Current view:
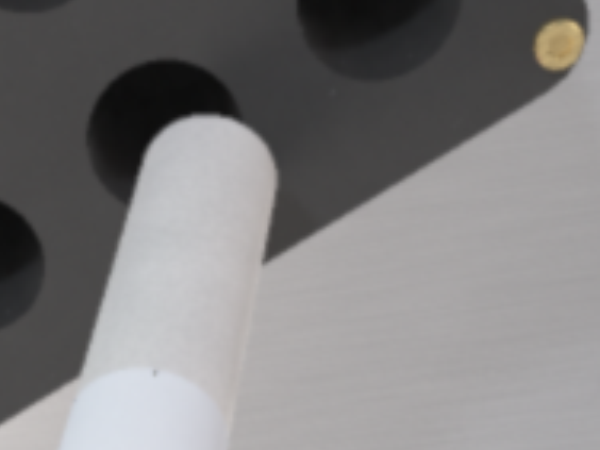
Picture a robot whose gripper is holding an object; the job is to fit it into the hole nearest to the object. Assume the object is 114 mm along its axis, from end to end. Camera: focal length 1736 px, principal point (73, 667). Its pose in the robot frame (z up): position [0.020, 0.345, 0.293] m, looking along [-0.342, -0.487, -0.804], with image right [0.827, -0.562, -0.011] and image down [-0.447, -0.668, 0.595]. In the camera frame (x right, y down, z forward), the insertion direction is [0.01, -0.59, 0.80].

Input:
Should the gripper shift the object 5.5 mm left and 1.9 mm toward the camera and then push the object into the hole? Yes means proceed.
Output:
No. Tilt the object's rear end 10.9 degrees right and 7.9 degrees toward the camera, pivoting on its tip. Then make that move, and guide it straight in.
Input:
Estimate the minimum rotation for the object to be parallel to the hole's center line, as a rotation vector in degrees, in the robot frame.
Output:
[-2, 13, 0]
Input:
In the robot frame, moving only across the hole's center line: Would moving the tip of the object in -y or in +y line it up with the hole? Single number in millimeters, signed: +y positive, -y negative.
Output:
4.1
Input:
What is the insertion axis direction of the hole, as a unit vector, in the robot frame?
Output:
[0.00, 0.00, -1.00]
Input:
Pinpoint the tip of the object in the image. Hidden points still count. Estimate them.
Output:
(210, 174)
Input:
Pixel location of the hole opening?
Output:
(165, 138)
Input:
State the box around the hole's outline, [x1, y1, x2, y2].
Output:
[86, 59, 243, 213]
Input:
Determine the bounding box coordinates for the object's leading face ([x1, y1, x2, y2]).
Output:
[150, 118, 270, 226]
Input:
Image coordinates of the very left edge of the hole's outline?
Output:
(87, 149)
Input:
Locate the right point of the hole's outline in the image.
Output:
(243, 127)
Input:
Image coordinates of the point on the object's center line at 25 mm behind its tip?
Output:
(185, 278)
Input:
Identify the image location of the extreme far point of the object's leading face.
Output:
(217, 226)
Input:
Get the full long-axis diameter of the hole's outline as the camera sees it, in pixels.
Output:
158 px
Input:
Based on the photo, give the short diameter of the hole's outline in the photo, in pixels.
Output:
153 px
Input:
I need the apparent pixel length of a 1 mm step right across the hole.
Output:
7.3
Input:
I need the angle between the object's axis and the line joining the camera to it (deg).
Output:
30.4 degrees
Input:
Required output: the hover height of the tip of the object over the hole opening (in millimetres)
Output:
10.5 mm
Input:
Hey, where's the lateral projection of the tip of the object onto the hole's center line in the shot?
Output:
(167, 166)
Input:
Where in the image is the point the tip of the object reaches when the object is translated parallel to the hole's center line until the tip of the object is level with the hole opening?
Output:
(206, 146)
